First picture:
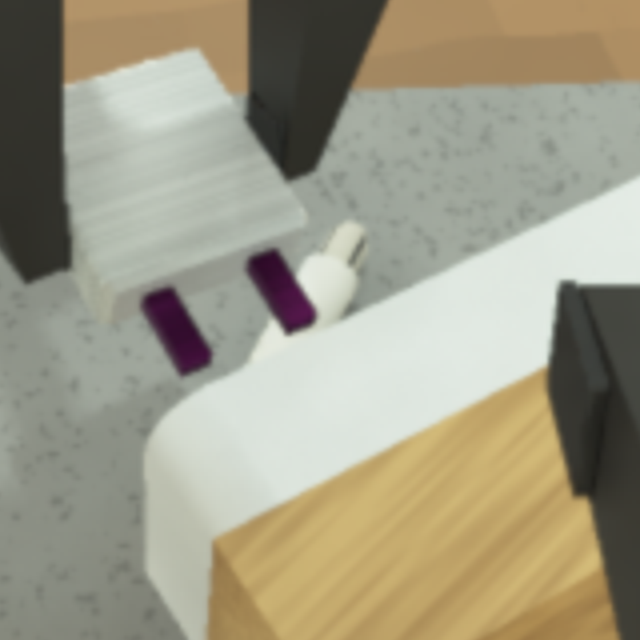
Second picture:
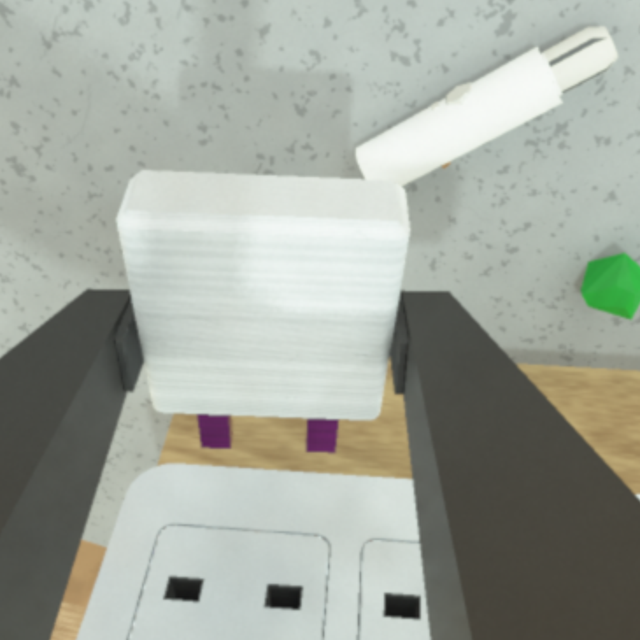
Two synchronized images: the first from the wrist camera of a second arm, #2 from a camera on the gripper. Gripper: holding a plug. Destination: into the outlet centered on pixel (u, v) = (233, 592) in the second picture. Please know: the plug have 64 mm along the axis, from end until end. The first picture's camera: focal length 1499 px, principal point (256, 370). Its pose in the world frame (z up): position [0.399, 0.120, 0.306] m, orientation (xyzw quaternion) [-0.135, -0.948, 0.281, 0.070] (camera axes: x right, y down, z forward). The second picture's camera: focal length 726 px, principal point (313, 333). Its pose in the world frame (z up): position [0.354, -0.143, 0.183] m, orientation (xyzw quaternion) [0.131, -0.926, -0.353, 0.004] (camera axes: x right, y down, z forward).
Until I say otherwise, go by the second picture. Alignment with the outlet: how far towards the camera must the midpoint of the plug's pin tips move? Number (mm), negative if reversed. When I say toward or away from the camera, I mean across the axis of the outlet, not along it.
+17.5
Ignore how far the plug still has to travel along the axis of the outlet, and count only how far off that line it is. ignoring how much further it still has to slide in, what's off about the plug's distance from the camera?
it's too far
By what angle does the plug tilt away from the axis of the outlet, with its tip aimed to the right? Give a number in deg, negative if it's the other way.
-2
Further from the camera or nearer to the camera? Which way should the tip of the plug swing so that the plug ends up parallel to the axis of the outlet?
Nearer
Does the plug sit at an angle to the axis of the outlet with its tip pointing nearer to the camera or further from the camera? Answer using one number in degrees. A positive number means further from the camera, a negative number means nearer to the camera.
+5
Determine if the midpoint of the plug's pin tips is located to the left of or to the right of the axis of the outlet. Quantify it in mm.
Right, 10.8 mm
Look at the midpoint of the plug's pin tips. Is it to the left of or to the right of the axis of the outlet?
Right
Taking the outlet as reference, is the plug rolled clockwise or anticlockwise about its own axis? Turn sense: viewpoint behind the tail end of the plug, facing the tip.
Anticlockwise
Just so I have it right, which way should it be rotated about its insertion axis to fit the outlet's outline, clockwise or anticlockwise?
Clockwise
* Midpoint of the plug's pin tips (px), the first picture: (251, 346)
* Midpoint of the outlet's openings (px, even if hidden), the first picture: (313, 415)
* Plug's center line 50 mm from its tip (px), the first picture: (128, 145)
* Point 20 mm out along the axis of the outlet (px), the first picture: (247, 326)
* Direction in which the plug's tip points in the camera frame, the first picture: [0.48, 0.79, -0.39]
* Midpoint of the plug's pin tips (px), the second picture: (269, 444)
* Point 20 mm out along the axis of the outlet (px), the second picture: (226, 540)
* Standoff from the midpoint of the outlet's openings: 27.1 mm
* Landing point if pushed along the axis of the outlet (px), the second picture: (273, 518)
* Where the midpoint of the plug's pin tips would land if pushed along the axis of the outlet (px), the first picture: (333, 460)
